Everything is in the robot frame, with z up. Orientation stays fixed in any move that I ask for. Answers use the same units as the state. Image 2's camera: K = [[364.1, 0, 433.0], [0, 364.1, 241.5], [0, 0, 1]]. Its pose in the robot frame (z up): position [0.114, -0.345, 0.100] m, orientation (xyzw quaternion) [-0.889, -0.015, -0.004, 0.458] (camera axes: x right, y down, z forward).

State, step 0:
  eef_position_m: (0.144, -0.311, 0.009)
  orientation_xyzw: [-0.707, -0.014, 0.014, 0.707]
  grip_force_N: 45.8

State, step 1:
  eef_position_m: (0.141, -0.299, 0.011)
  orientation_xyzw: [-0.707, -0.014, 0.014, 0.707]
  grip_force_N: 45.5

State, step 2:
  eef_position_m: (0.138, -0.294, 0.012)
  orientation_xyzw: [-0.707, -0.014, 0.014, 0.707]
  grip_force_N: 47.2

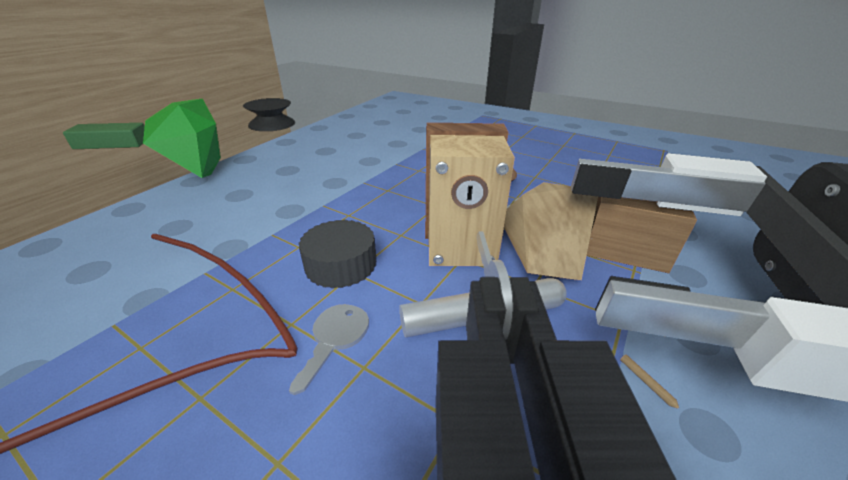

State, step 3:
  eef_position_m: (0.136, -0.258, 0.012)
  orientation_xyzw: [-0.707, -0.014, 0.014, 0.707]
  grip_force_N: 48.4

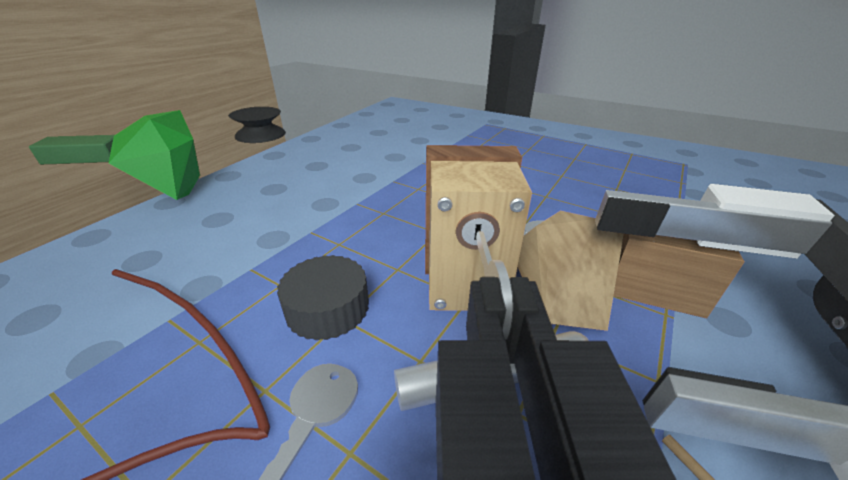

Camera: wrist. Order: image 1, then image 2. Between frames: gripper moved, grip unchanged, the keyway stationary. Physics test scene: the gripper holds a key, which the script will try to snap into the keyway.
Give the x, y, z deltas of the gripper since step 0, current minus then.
(-0.008, 0.053, 0.003)
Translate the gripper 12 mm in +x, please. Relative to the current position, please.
(0.012, 0.000, 0.000)
